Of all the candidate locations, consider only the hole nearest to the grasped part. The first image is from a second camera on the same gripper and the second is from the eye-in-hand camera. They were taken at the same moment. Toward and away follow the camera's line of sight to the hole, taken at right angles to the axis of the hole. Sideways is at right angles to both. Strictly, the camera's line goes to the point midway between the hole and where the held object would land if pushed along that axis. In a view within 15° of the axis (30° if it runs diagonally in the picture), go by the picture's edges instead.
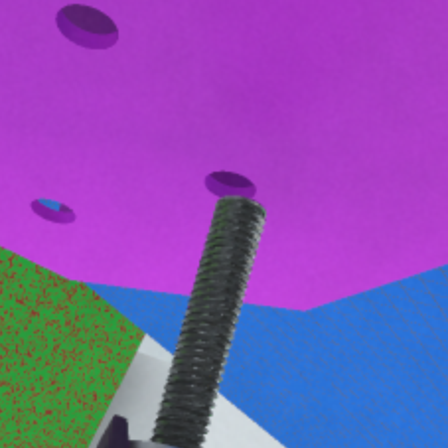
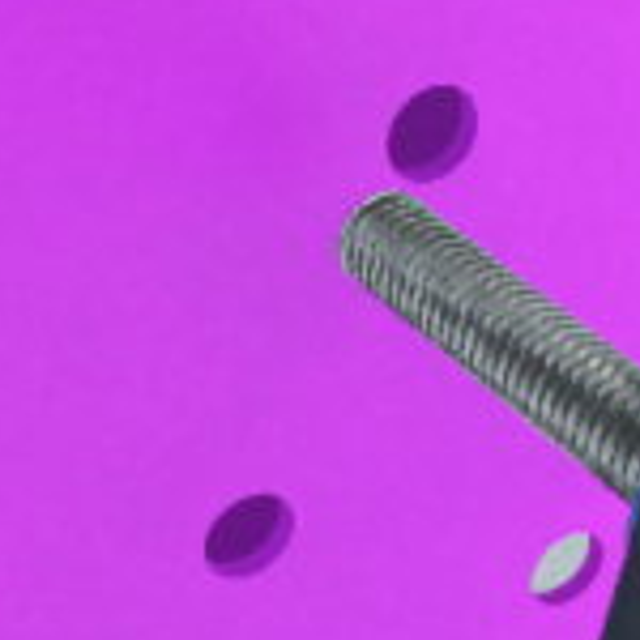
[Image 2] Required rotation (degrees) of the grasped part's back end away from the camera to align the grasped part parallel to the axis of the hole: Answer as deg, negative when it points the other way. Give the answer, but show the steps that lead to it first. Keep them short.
If it were straight, the grasped part would be seen about 42° from end-on
It's seen about 44° from end-on
Its back end leans 44 - 42 = 2° away from the camera, so its tip points toward the camera
Final answer: -2
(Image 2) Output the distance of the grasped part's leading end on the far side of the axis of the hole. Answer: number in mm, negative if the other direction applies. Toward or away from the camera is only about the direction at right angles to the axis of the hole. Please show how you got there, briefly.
Image 2: tip at (378, 234), hole at (433, 134)
Image 1: tip at (242, 207), hole at (230, 186)
Let g be the gap along the axis, d the offset away from image 2's camera, and s the offset downward in image 2
s ≈ 8.7 mm
In image 2 it looks 1.3 mm out along the axis: 0.66 g + 0.75 d - 0.03 s = 1.3
In image 1 it looks 2.5 mm across the axis (right is positive): -0.95 d - 0.31 s = 2.5
Solving: g = 8.6 mm, d = -5.5 mm
Final answer: -5.5
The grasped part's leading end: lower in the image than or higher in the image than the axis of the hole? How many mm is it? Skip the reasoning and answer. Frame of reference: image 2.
8.7 mm lower
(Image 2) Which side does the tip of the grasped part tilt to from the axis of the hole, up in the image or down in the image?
Down
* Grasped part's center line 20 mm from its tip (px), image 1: (208, 330)
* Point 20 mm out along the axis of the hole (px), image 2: (573, 245)
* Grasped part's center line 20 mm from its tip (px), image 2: (535, 356)
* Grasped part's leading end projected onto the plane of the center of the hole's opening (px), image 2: (322, 185)
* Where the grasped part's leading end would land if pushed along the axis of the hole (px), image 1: (254, 156)
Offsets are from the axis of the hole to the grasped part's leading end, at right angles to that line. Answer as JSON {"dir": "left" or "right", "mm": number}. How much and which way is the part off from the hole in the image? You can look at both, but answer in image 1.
{"dir": "right", "mm": 2.6}
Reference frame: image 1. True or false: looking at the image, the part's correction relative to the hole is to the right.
False
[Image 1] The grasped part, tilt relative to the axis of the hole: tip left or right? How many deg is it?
2 deg right
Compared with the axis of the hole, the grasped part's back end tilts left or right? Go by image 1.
Left
